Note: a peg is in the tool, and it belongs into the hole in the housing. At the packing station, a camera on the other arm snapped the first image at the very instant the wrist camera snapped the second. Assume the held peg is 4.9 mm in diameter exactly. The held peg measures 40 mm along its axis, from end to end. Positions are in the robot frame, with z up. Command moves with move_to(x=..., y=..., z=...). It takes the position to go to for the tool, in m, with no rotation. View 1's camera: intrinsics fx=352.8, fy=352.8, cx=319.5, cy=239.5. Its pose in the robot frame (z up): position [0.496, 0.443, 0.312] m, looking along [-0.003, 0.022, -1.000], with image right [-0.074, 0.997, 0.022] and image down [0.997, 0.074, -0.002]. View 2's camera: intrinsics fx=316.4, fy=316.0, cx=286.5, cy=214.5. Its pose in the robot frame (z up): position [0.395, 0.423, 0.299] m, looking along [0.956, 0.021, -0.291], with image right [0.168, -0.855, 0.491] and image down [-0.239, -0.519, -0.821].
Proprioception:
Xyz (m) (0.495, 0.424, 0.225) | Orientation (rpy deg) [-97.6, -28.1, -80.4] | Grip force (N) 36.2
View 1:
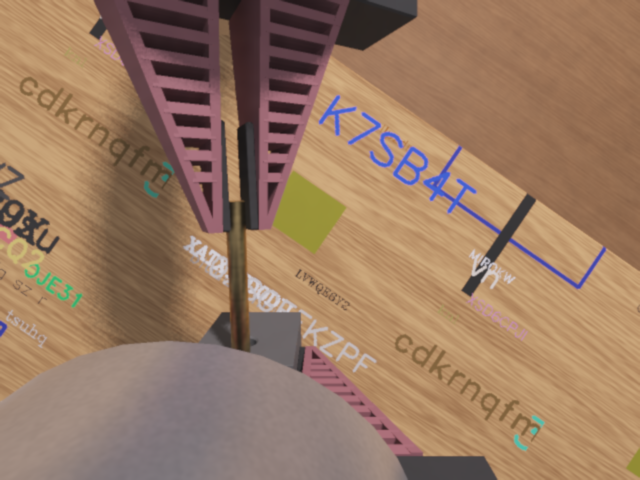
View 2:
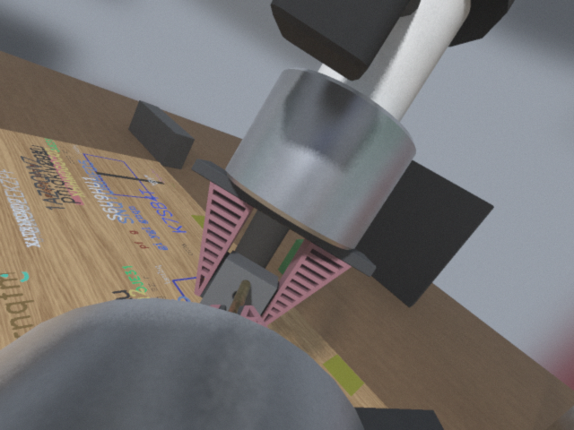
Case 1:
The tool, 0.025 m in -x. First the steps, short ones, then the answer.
Now at (0.495, 0.424, 0.225)
Move by (-0.025, 0.000, 0.000)
x: 0.495 - 0.025 = 0.470
y: 0.424 + 0.000 = 0.424
z: 0.225 + 0.000 = 0.225
So: move_to(x=0.470, y=0.424, z=0.225)

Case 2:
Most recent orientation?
[-97.6, -28.1, -80.4]

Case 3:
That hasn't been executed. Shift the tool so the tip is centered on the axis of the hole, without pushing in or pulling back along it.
move_to(x=0.494, y=0.424, z=0.217)
